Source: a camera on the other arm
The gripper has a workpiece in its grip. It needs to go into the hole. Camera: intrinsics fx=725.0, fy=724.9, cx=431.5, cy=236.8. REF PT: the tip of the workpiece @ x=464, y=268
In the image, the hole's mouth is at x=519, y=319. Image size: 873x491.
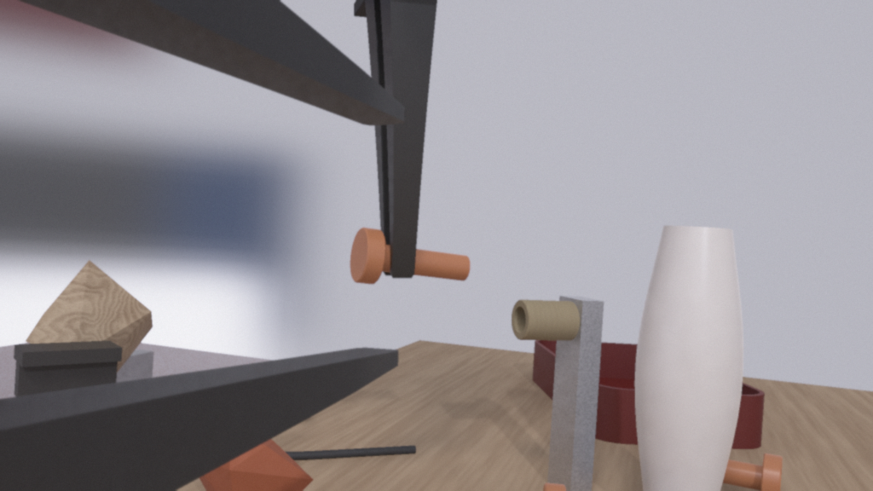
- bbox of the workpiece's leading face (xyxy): [458, 255, 470, 280]
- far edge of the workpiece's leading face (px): x=458, y=268
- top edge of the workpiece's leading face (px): x=465, y=255
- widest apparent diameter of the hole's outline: 27 px
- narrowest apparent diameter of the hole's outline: 12 px
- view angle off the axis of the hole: 63.5°
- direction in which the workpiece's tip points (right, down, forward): [0.91, 0.13, 0.40]
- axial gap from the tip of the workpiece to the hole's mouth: 25 mm
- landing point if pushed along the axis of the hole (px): x=521, y=270
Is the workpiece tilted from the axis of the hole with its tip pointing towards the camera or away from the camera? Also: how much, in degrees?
4.4° away
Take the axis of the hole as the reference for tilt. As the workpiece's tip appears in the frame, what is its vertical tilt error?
Tip tilted down
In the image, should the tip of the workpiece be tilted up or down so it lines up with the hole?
up
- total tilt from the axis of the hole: 5.9°
